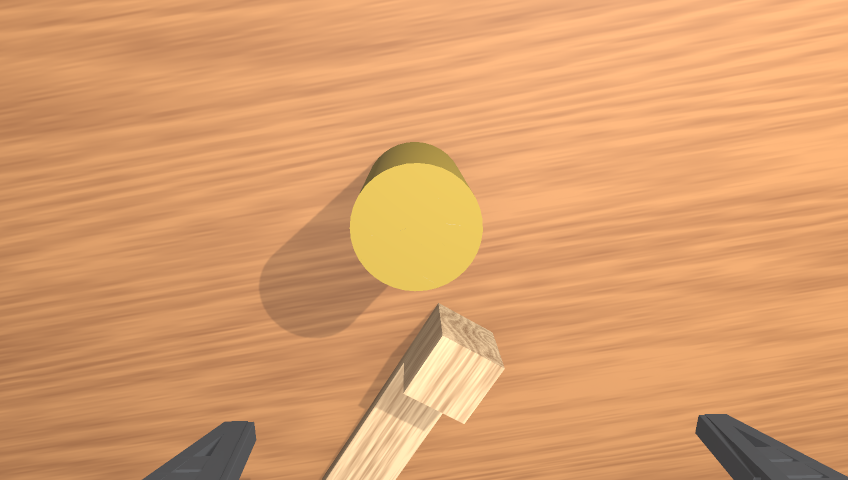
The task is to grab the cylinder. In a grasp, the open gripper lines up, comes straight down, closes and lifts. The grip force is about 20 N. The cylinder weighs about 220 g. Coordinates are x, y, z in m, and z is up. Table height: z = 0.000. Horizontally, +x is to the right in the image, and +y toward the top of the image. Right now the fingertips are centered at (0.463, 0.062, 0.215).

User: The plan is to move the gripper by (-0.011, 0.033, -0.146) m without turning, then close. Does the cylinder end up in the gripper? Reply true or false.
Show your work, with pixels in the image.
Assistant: Open fingertips: (319, 161) and (512, 161)
Their height above the table: 0.069 m
Way in: clear.
The fingers overlap it by 0.018 m from their tips.
They meet a corner or a slope.
That's too steep for friction to hold.
Answer: false

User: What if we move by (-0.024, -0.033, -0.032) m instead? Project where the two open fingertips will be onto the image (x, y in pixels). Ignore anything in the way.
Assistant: (215, 452) and (532, 447)

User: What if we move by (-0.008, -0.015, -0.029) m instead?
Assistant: (264, 407) and (599, 402)

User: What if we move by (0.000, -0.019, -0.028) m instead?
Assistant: (293, 420) and (628, 415)

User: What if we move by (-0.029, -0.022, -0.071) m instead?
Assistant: (238, 350) and (494, 347)

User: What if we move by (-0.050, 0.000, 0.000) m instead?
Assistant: (0, 434) and (452, 427)

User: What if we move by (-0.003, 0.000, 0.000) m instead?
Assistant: (238, 430) and (679, 423)
